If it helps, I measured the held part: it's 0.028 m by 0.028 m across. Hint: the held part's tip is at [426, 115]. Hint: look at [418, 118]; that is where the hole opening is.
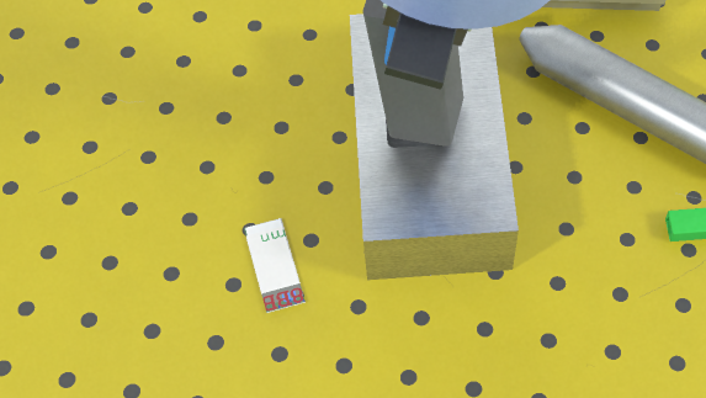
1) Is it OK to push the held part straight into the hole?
Not yet. Tilt the held part's top 5° to the right, pivoting on its tip. Turn it 18° anticlockwise, as seen from its top. Shift the held part 3.6 mm to the left. Then guide it straight in.
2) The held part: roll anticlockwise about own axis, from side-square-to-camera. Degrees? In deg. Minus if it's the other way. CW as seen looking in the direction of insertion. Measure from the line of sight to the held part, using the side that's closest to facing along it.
-21
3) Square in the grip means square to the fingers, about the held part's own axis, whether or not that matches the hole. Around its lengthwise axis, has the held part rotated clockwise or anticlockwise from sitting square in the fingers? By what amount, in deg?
0°
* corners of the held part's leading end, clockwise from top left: [403, 84], [464, 93], [450, 146], [387, 137]
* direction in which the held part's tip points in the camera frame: [0.06, 0.46, 0.89]
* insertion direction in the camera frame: [-0.03, 0.46, 0.89]
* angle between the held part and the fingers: 19°
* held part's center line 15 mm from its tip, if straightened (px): [426, 95]
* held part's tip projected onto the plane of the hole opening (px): [426, 117]
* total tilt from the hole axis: 5°
